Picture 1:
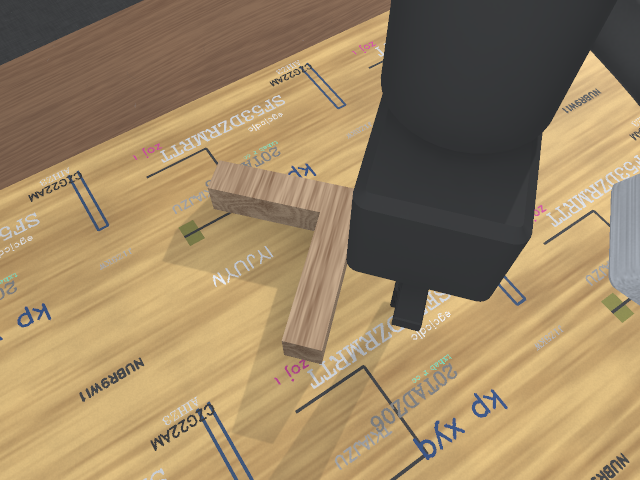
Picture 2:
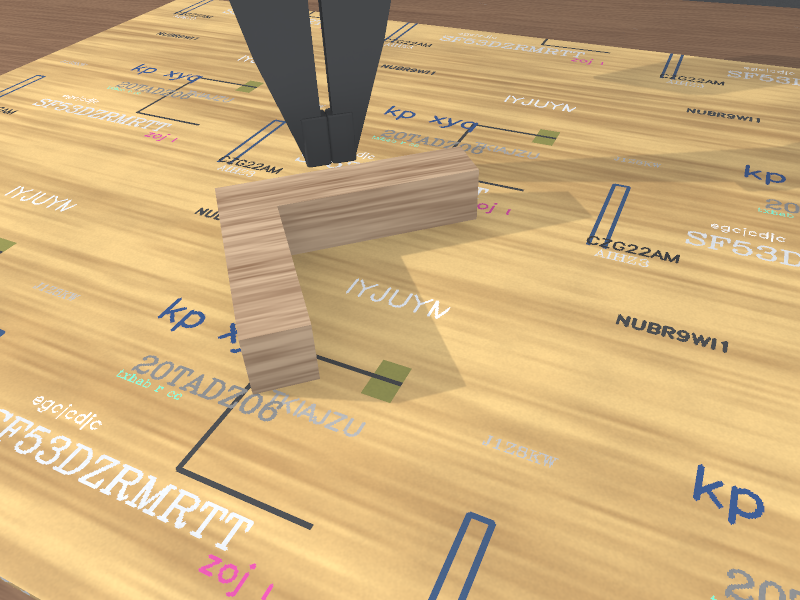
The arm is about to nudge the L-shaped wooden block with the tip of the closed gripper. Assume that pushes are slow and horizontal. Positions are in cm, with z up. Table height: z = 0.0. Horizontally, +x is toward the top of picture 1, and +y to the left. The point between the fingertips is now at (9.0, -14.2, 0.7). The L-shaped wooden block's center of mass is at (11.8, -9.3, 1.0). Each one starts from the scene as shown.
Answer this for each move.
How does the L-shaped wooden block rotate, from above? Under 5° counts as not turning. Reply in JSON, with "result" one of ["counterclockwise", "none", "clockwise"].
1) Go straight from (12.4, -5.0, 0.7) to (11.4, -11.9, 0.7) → {"result": "none"}
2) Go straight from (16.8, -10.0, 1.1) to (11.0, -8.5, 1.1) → {"result": "counterclockwise"}
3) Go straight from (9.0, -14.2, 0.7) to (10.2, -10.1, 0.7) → {"result": "clockwise"}
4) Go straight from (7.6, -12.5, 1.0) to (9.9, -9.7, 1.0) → {"result": "clockwise"}
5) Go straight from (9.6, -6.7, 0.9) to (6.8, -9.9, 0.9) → {"result": "counterclockwise"}
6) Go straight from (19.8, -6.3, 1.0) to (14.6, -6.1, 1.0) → {"result": "counterclockwise"}
